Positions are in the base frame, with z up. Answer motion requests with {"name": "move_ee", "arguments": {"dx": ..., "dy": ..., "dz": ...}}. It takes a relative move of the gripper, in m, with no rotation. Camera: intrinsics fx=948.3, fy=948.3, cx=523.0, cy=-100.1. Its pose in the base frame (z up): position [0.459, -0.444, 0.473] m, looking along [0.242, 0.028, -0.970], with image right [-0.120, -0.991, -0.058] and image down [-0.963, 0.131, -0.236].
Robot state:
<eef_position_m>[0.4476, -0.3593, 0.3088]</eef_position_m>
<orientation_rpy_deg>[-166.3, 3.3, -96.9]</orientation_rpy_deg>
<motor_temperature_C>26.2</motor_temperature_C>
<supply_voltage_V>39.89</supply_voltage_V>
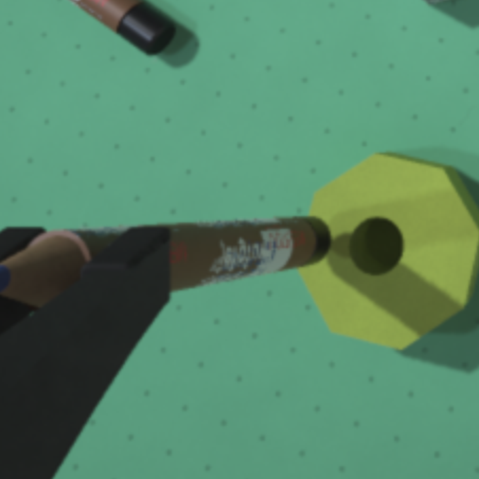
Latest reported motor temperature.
26.2 C
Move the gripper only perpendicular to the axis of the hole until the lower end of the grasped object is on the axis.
{"name": "move_ee", "arguments": {"dx": -0.0044, "dy": -0.0154, "dz": 0.0000}}
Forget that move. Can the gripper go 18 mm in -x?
{"name": "move_ee", "arguments": {"dx": -0.0180, "dy": 0.0000, "dz": 0.0000}}
